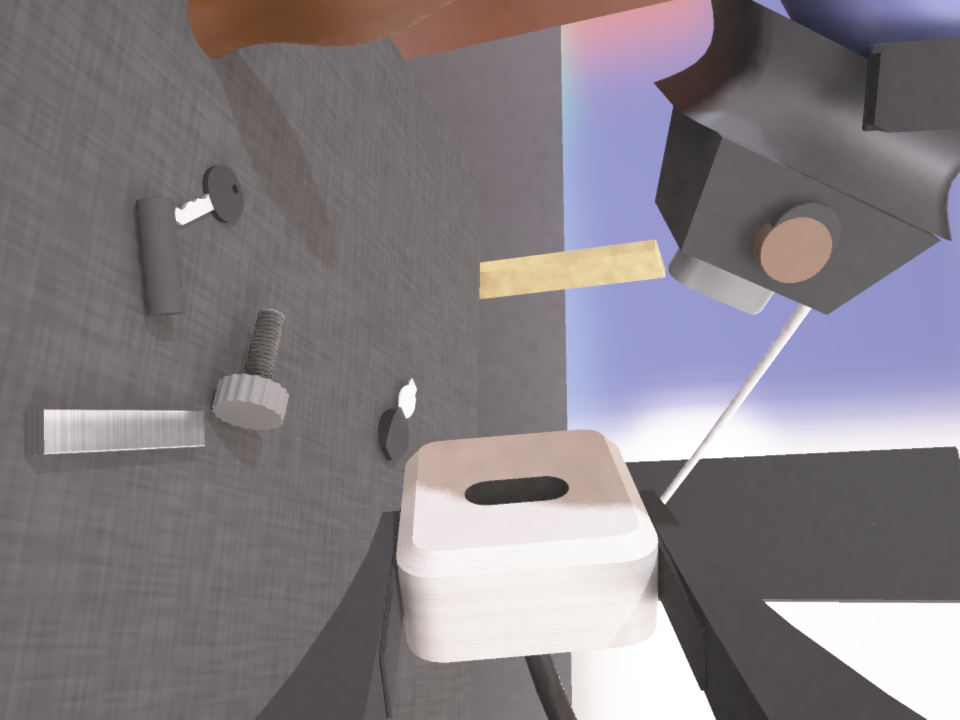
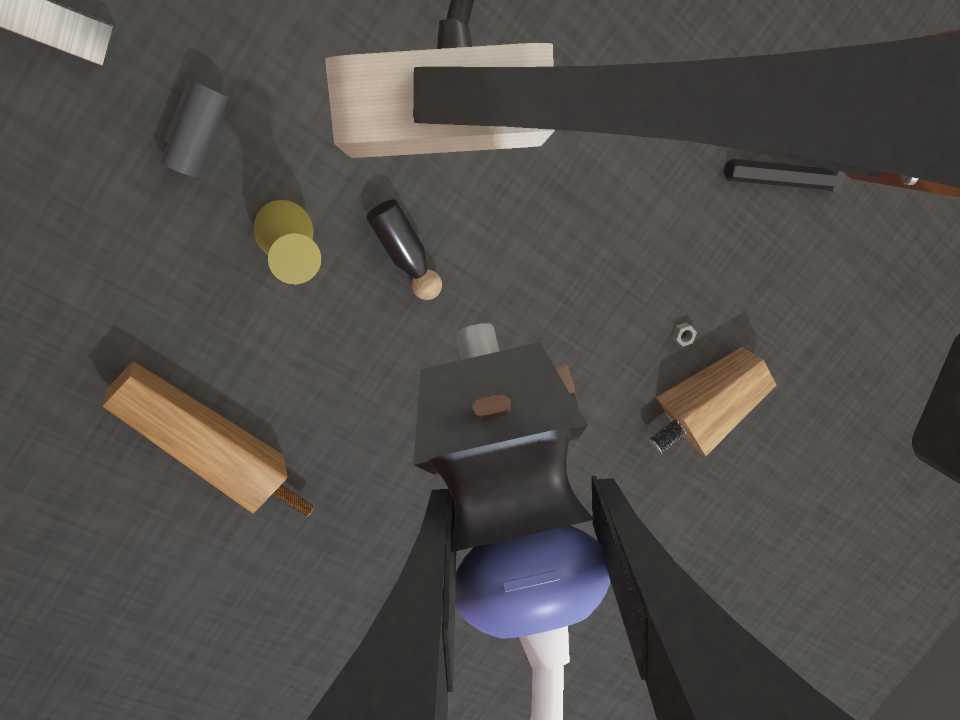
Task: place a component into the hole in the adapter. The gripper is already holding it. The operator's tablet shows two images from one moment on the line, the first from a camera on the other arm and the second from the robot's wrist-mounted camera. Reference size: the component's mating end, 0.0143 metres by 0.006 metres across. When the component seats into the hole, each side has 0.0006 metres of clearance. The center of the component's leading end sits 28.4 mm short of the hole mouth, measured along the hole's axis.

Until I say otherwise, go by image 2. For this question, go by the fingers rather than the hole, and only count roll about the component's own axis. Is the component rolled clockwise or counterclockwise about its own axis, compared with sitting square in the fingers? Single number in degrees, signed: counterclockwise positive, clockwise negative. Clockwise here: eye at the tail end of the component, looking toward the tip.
2
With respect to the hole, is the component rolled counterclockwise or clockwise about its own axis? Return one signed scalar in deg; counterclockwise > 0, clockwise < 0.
-2
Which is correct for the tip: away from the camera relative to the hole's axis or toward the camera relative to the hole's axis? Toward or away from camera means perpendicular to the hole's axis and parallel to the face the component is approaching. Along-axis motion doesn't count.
Toward
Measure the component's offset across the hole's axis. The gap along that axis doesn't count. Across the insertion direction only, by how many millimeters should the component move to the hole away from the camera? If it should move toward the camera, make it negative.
+28.0 mm
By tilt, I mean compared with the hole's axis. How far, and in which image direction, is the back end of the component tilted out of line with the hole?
9° to the right
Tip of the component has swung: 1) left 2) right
1
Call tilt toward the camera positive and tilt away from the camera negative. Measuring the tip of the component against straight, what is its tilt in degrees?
-28°
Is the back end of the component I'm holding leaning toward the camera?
Yes.
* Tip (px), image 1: (712, 291)
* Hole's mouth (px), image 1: (516, 490)
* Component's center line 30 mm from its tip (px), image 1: (849, 78)
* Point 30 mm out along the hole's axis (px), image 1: (503, 294)
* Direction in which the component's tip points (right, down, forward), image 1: [-0.40, 0.79, 0.46]
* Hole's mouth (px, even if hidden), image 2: (461, 147)
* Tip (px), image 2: (476, 334)
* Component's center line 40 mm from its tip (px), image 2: (532, 583)
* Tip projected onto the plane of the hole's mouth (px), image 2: (464, 154)
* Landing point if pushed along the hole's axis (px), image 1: (707, 478)
